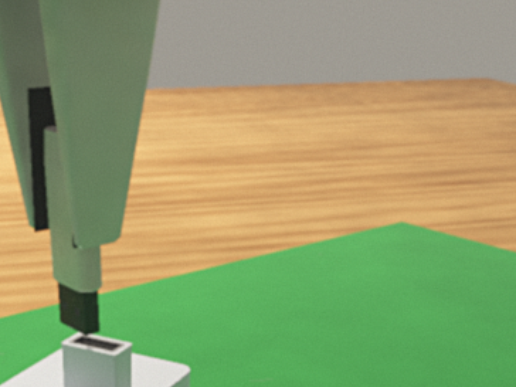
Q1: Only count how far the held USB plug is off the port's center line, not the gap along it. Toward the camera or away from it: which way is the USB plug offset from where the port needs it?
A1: Toward

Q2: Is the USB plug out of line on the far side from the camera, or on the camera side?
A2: On the camera side, 3 mm.

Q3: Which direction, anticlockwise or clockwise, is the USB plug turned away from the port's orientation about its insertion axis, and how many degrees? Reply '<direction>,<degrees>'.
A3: clockwise,23

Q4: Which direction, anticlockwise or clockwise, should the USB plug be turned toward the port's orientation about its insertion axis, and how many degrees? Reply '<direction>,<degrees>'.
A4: anticlockwise,23

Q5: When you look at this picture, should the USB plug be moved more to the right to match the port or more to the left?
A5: right

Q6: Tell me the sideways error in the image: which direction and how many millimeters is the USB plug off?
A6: Left, 4 mm
